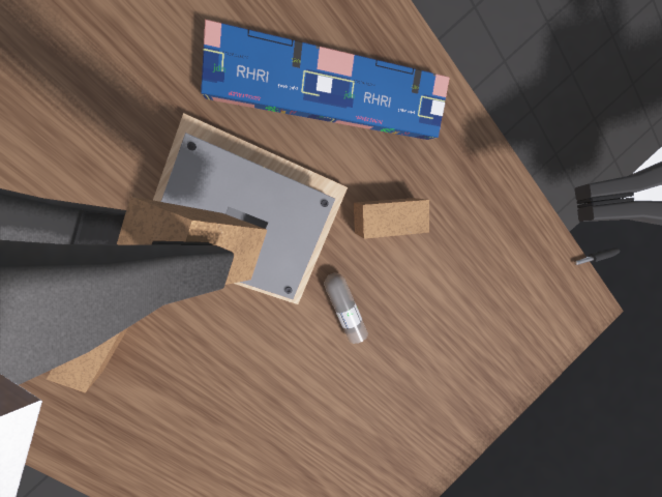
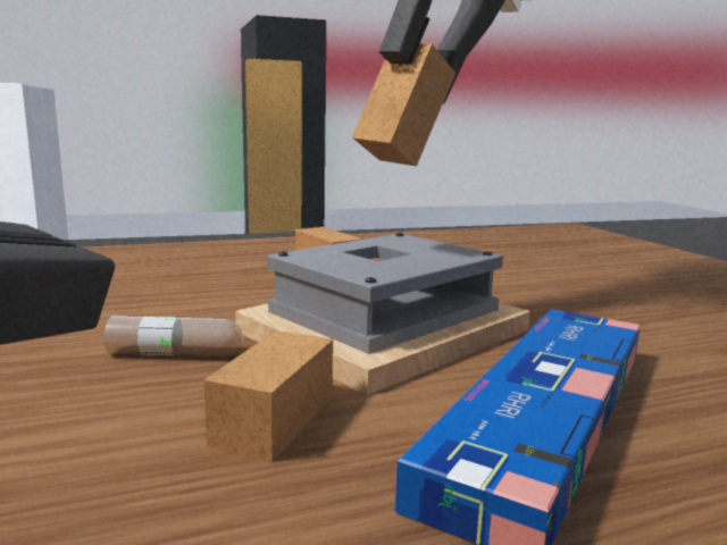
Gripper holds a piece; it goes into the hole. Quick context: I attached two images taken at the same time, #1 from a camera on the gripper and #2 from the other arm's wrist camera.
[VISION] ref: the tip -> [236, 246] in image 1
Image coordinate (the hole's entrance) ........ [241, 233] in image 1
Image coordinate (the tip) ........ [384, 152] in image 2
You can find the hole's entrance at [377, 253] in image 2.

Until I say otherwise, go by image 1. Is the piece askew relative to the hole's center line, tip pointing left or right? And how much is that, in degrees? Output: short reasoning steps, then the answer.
Tip at [236, 246]
10 mm back along its center line: [224, 245]
If it were straight, that would be at [234, 250]
The difference has a component of 10.8 px left
At about 2.46 px/mm, that's 10.8 / 2.46 = 4.4 mm
Its back end leans asin(4.4 / 10) = 26° that way, so its tip points right
Answer: right, 26°
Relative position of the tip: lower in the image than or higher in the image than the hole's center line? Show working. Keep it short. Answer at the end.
Tip at [236, 246], hole at [241, 233]
Gap along the axis ≈ 49.1 mm
Pushed straight in, it lands at [243, 229]
Its miss has a component of 3.9 px up in the image
Scale that way ≈ 1.65 px/mm
Offset = 3.9 / 1.65 = 2.4 mm
Answer: higher
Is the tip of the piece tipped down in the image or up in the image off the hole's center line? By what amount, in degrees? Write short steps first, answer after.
Tip at [236, 246]
10 mm back along its center line: [224, 245]
If it were straight, that would be at [234, 250]
The difference has a component of 4.7 px up in the image
At about 2.31 px/mm, that's 4.7 / 2.31 = 2.0 mm
Its back end leans asin(2.0 / 10) = 12° that way, so its tip points down in the image
Answer: down, 12°
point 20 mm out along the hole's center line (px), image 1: [238, 239]
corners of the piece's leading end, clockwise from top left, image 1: [222, 213], [267, 229], [251, 279], [207, 261]
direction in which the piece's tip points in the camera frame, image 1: [0.25, 0.00, 0.97]
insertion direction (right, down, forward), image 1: [-0.20, -0.21, 0.96]
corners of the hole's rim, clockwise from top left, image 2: [341, 252], [377, 245], [412, 254], [377, 261]
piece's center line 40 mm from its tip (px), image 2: [416, 76]
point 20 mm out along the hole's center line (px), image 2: [378, 212]
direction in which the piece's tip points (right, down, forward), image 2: [-0.38, 0.92, -0.09]
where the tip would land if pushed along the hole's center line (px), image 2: [380, 254]
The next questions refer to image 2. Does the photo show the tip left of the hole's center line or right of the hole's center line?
right
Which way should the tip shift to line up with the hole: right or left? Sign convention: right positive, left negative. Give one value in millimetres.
-1.8
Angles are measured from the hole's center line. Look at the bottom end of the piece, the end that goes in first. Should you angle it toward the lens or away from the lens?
away
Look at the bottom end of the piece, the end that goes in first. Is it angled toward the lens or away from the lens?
toward
